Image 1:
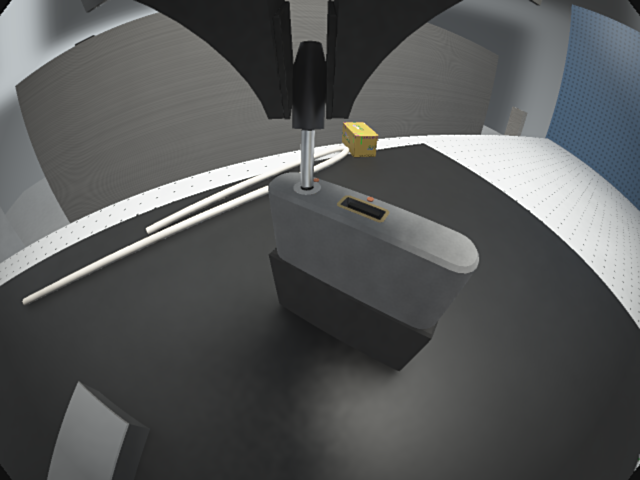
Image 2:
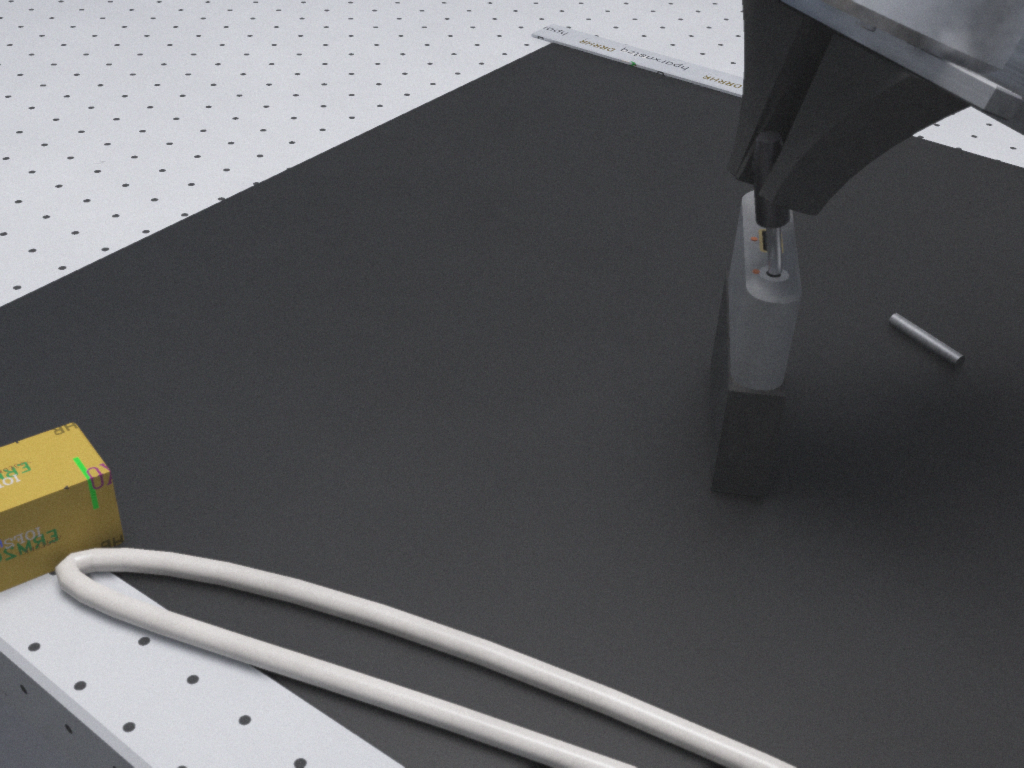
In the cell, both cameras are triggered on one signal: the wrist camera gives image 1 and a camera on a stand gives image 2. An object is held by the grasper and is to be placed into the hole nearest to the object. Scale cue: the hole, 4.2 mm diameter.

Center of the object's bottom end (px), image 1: (306, 186)
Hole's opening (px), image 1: (307, 187)
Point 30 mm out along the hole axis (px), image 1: (305, 89)
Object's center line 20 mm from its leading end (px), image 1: (308, 121)
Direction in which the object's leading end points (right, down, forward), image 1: [-0.04, 0.86, 0.50]
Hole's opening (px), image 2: (773, 273)
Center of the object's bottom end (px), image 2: (775, 272)
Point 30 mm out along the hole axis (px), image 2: (792, 177)
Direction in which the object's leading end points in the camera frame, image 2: [0.18, 0.75, 0.64]
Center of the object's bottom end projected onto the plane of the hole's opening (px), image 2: (775, 273)
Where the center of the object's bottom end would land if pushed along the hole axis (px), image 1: (306, 188)

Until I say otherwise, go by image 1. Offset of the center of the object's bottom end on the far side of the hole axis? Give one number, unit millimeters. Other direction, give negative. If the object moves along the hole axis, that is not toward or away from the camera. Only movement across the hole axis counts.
-1

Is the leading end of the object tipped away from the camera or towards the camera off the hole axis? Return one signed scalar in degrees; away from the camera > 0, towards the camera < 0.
-13

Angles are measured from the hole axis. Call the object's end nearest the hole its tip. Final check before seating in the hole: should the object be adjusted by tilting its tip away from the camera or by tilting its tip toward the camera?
It should be adjusted by tilting its tip 13° away from the camera.

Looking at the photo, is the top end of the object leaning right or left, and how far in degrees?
Right, 2°
